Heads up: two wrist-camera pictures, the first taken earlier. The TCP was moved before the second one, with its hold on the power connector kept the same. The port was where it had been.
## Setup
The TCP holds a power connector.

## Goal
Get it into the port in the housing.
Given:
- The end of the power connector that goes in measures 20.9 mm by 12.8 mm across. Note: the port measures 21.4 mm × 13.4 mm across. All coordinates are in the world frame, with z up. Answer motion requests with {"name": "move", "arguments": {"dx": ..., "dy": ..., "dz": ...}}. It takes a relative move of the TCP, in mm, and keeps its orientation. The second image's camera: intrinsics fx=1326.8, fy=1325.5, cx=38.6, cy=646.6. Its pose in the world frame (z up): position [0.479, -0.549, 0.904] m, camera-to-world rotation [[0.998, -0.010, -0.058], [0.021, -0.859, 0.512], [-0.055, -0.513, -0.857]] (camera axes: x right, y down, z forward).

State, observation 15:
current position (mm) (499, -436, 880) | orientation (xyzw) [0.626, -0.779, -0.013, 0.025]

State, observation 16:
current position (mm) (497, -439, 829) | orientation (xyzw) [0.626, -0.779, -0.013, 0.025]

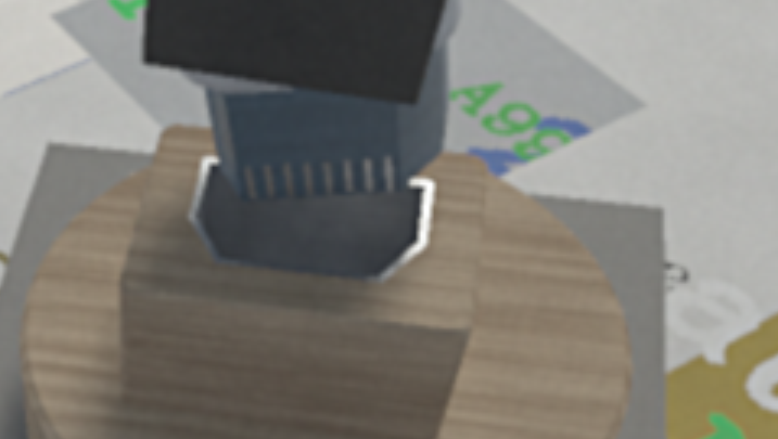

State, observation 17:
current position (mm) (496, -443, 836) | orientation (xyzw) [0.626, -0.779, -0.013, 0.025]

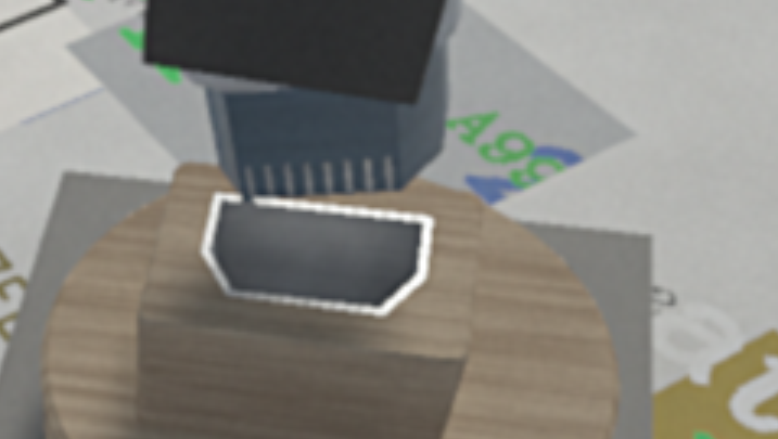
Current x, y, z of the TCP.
(496, -443, 836)
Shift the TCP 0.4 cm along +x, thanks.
{"name": "move", "arguments": {"dx": 4, "dy": 0, "dz": 0}}
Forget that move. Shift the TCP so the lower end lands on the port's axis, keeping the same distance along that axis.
{"name": "move", "arguments": {"dx": 0, "dy": 0, "dz": 0}}
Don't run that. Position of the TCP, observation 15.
(499, -436, 880)
